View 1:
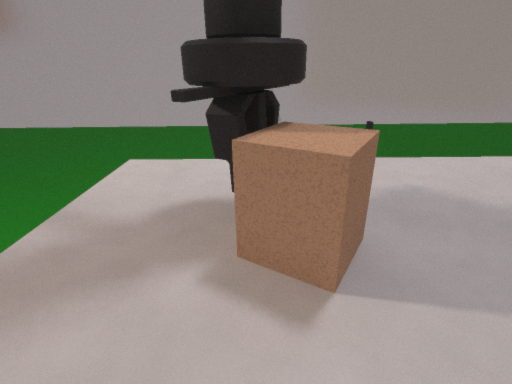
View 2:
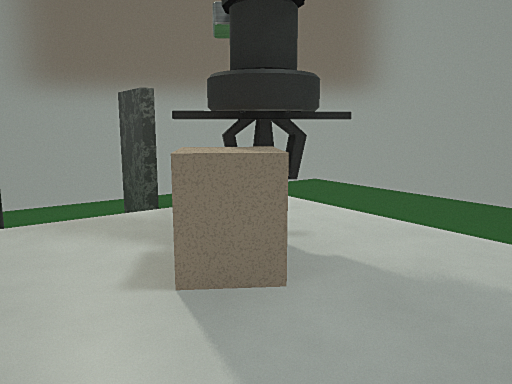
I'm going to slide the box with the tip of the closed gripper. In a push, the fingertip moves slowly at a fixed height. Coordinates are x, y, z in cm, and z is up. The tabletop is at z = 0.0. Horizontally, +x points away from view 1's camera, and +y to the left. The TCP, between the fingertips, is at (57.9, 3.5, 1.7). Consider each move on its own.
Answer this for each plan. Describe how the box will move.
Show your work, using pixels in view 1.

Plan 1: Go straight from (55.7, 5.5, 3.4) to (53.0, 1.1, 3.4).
Center of mass: (306, 195)
Path: (218, 182) to (283, 197)
Looking along the push, its line passes 0.2 cm right of the center of mass.
That leaves almost no lever to turn it.
Answer: It slides along with almost no turn.

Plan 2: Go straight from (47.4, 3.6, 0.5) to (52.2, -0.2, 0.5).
Center of mass: (306, 195)
Path: (241, 296) to (302, 242)
The line of the push goes through the center of mass.
That leaves almost no lever to turn it.
Answer: It slides along with almost no turn.

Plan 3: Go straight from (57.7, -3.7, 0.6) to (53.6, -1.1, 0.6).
Center of mass: (306, 195)
Path: (335, 203) to (313, 230)
Looking along the push, its line passes 0.1 cm left of the center of mass.
That leaves almost no lever to turn it.
Answer: It slides along with almost no turn.

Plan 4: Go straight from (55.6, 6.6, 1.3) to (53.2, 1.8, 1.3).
Center of mass: (306, 195)
Path: (205, 209) to (271, 224)
Looking along the push, its line passes 0.2 cm right of the center of mass.
That leaves almost no lever to turn it.
Answer: It slides along with almost no turn.

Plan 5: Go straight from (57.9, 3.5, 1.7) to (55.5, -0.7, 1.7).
Center of mass: (306, 195)
Path: (247, 191) to (303, 203)
Looking along the push, its line passes 2.9 cm left of the center of mass.
Pushing on the left turns it clockwise.
Answer: It slides, and turns clockwise by about 15° (seen from above).
